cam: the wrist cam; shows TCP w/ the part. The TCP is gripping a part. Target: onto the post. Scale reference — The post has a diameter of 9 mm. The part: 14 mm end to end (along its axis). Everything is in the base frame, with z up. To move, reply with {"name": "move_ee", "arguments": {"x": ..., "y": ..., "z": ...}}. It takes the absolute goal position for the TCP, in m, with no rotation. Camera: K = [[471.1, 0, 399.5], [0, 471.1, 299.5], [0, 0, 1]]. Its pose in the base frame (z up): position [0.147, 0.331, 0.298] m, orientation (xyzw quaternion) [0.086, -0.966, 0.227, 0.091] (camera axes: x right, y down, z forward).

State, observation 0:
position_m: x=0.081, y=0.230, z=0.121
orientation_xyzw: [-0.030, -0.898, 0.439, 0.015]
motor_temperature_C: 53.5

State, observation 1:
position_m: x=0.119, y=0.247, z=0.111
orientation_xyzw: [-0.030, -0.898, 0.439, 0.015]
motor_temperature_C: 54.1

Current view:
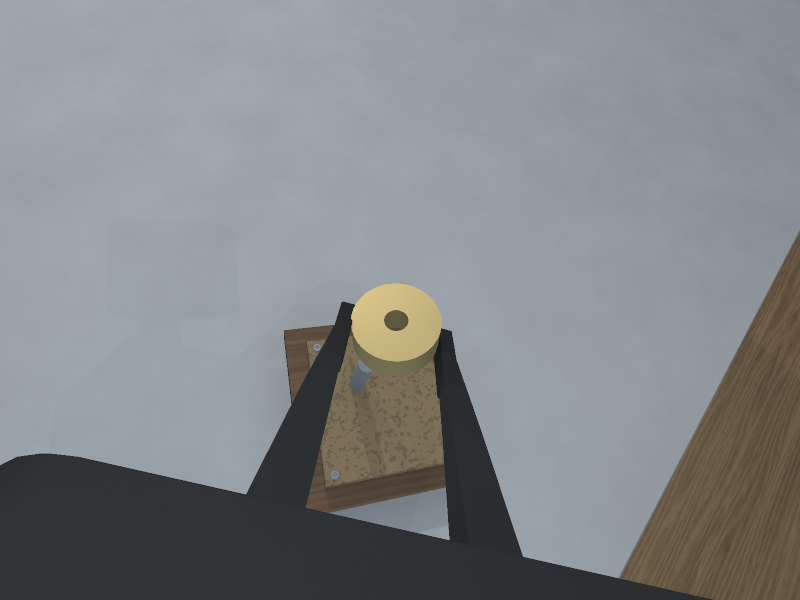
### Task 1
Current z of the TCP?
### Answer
0.111 m

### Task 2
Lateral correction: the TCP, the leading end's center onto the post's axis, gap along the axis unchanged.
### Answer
{"name": "move_ee", "arguments": {"x": 0.124, "y": 0.245, "z": 0.111}}
